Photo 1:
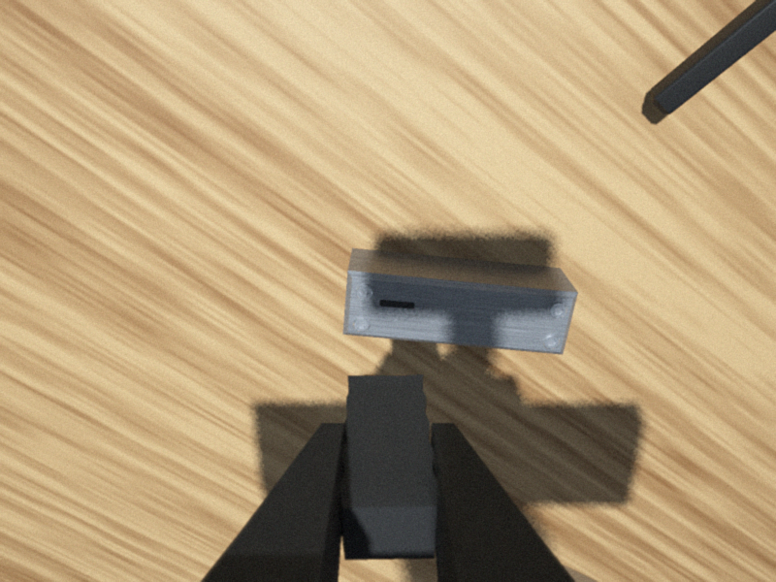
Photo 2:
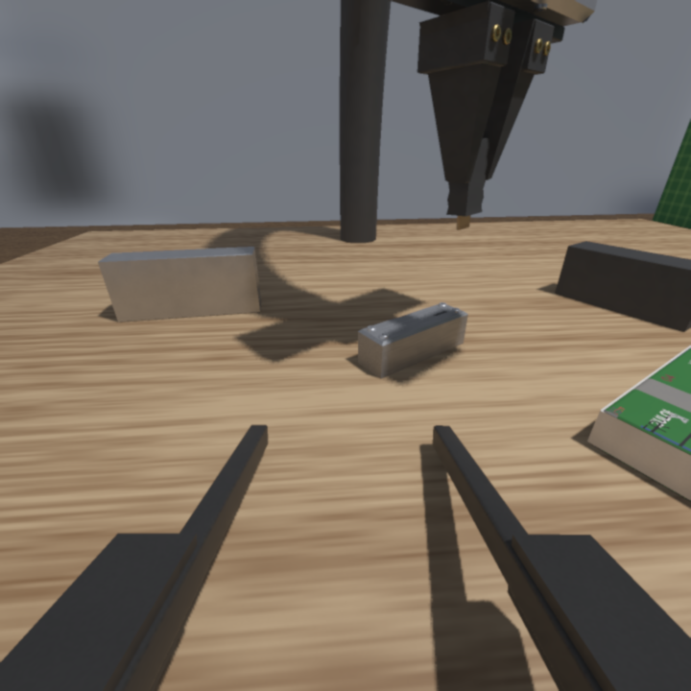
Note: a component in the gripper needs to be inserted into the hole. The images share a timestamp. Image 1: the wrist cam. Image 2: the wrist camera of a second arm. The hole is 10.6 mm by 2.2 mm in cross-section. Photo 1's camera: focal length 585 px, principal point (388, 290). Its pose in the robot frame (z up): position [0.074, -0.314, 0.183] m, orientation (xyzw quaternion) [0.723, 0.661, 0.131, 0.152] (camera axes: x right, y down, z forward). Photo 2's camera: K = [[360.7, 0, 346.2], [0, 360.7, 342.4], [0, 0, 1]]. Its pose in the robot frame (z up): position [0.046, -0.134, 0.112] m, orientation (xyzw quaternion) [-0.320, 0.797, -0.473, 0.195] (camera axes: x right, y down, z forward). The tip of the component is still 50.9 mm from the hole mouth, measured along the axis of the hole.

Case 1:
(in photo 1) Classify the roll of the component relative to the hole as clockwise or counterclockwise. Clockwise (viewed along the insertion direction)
counterclockwise
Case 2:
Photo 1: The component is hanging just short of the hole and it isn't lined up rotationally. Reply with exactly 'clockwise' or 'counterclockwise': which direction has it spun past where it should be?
counterclockwise
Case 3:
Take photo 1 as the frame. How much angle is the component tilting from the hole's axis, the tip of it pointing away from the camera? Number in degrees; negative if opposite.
-2
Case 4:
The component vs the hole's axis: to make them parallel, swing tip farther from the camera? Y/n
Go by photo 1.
yes
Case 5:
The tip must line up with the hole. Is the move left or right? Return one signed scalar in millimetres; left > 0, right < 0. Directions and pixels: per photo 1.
-2.9
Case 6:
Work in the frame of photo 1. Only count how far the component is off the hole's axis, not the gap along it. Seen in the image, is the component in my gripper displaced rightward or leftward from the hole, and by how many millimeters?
Leftward, 2.9 mm
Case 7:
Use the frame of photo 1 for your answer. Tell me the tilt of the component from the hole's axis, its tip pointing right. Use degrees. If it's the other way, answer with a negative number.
-2
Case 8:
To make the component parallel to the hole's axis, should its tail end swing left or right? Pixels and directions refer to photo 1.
left
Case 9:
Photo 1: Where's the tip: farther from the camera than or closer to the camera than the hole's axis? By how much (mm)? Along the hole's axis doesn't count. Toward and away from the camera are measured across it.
5.5 mm closer
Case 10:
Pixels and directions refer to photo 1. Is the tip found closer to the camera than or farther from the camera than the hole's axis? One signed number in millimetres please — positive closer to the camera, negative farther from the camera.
5.5
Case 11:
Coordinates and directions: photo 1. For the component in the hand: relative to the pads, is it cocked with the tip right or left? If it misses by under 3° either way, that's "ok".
ok
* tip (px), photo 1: (385, 378)
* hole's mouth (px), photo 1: (397, 304)
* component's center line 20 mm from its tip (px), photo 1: (386, 438)
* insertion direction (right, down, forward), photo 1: [0.01, -0.39, 0.92]
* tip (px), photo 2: (462, 228)
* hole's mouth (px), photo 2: (440, 313)
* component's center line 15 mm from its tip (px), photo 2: (465, 199)
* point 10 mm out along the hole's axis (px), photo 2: (442, 298)
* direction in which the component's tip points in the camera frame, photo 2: [0.06, 0.88, 0.47]
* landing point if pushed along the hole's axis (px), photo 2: (450, 314)
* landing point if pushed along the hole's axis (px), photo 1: (387, 287)
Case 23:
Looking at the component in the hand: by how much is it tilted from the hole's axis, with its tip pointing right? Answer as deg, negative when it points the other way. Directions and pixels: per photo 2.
3
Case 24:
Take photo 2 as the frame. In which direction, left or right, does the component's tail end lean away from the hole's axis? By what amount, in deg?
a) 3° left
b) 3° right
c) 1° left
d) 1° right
a
